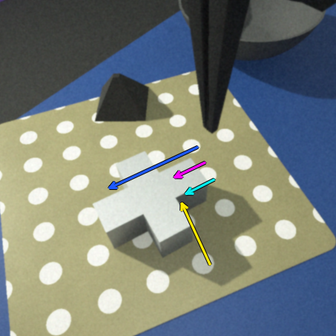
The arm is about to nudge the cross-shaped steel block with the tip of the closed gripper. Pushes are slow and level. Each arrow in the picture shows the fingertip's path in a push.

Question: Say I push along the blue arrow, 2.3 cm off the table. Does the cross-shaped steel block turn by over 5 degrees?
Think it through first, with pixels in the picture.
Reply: The push goes from (197, 147) to (109, 187).
In the picture, it goes mostly left.
The center of mass is at (153, 202).
The push's line passes above the center of mass.
Pushing left, above the center of mass, turns it counterclockwise.
Answer: Yes
